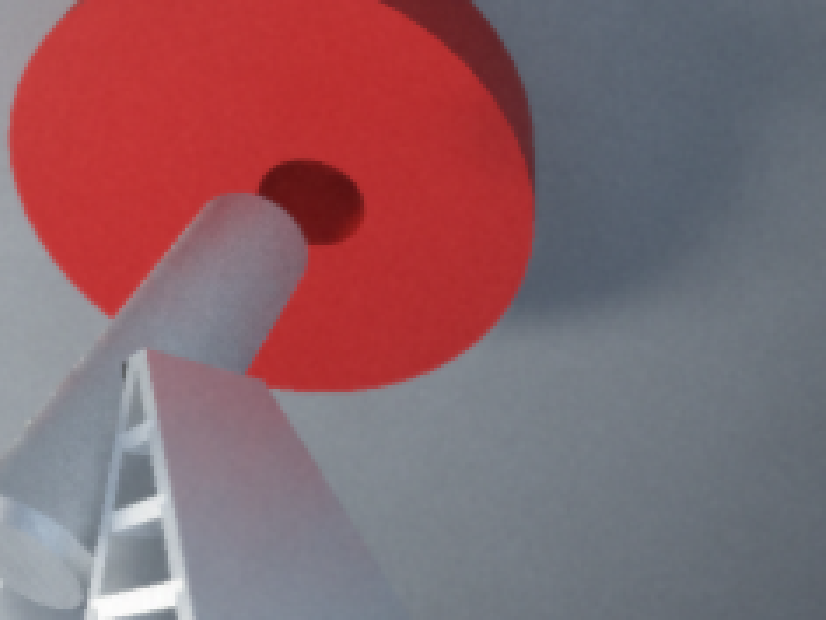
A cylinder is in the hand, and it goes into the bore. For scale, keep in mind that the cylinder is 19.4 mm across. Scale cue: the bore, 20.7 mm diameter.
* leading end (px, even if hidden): (255, 238)
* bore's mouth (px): (311, 204)
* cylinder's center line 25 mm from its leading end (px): (190, 332)
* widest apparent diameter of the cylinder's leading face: 95 px
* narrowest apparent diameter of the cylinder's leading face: 72 px
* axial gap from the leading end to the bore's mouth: 23 mm
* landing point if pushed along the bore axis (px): (285, 156)
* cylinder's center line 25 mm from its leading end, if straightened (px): (212, 352)

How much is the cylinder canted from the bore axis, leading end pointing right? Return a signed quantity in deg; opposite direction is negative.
8.8

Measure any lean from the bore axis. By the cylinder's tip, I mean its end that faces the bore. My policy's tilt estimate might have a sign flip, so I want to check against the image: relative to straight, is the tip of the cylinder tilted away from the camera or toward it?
The tip is tilted away from the camera.

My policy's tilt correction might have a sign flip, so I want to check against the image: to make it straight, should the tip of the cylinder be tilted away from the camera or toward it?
The tip should be tilted toward the camera.

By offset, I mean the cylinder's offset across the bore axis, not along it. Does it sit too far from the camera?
No.

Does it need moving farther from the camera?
Yes.
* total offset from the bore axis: 11 mm
